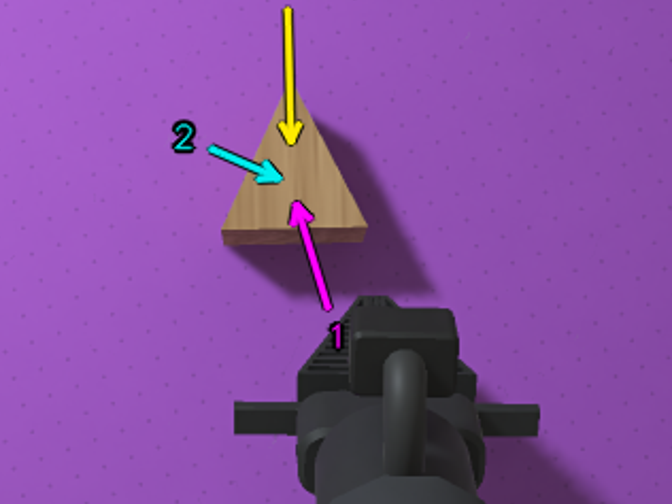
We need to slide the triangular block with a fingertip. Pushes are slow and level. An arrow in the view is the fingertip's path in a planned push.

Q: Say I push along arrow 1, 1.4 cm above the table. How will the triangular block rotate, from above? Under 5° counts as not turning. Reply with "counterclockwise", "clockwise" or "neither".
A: neither
